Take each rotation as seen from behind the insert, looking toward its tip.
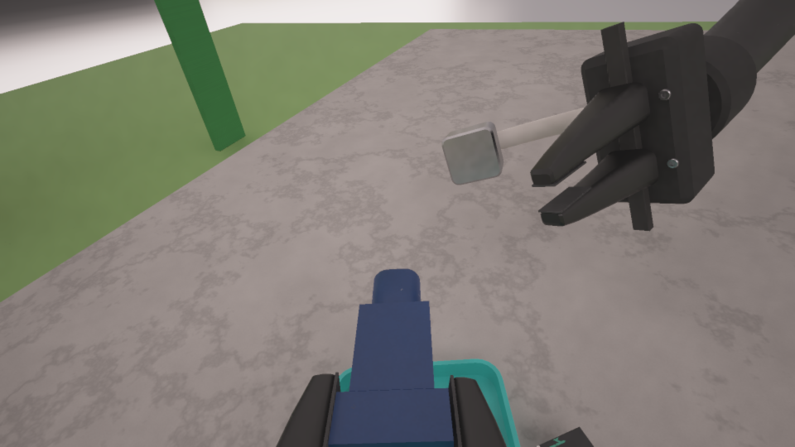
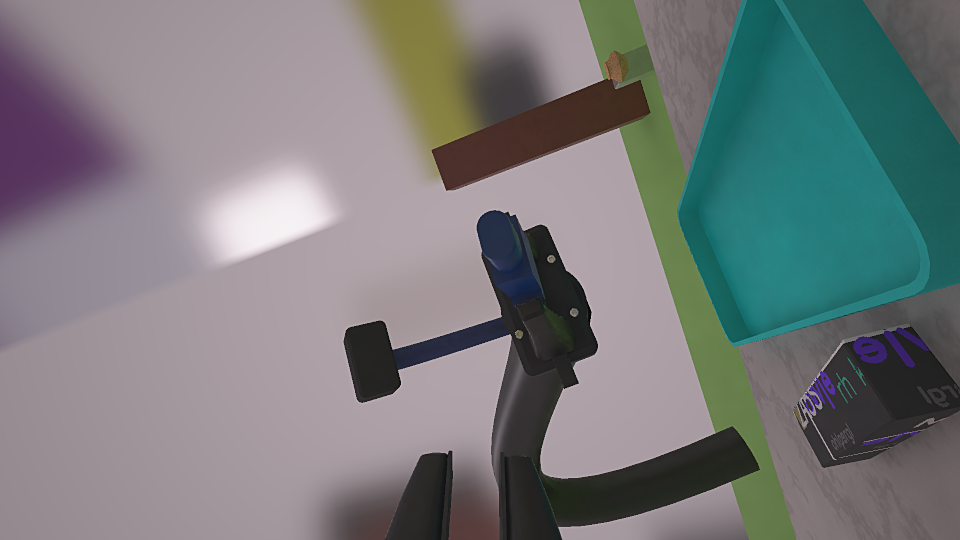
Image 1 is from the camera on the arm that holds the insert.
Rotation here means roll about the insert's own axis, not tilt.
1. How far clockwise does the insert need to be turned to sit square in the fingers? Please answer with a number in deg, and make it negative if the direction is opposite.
+6
